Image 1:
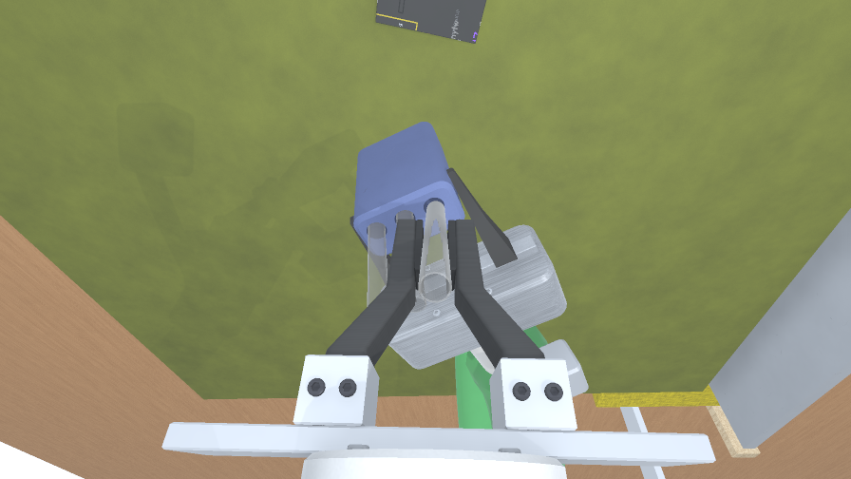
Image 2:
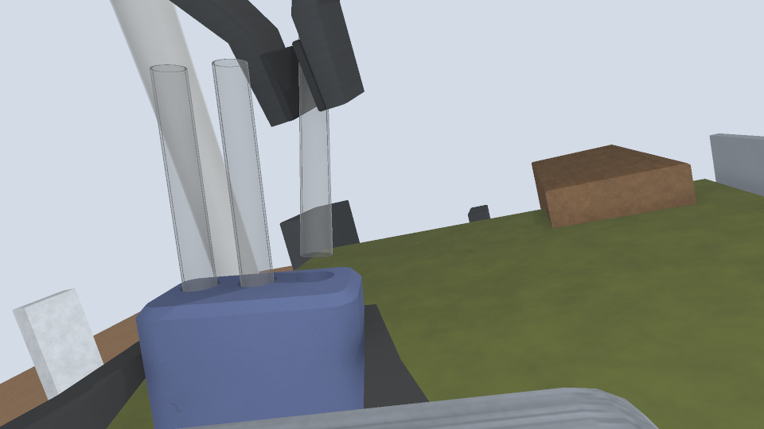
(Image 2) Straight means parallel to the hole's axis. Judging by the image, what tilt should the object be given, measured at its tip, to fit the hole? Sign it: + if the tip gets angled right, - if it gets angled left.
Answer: 5°

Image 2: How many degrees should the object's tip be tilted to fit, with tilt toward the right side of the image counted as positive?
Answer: 5°

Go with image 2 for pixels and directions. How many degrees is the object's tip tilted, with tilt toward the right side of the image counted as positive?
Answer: -5°

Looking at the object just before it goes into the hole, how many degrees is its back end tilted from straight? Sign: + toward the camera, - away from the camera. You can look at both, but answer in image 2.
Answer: -21°

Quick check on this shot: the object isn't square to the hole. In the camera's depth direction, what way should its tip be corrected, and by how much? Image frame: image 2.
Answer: Away from the camera, 21°

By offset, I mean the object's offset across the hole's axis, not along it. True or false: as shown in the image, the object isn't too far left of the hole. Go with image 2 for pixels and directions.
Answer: True

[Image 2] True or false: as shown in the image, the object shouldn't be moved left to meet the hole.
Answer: False

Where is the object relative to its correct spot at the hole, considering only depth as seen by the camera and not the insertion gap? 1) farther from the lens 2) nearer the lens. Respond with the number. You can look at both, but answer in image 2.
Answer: 1
